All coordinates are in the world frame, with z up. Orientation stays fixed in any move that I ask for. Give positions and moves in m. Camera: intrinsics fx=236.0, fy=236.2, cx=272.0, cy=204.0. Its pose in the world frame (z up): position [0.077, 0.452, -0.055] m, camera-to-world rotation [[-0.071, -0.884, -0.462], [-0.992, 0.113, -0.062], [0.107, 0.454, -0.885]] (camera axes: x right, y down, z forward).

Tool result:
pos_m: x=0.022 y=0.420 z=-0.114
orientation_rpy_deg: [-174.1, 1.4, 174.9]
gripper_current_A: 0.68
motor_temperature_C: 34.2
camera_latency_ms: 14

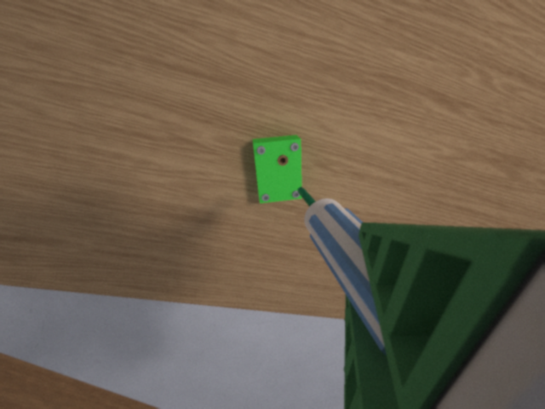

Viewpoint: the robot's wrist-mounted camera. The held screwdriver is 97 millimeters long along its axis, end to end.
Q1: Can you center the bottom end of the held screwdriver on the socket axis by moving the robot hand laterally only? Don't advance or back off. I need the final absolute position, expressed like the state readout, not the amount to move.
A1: x=0.023 y=0.422 z=-0.114
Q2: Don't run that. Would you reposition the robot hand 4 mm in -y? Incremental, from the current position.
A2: x=0.000 y=-0.004 z=0.000
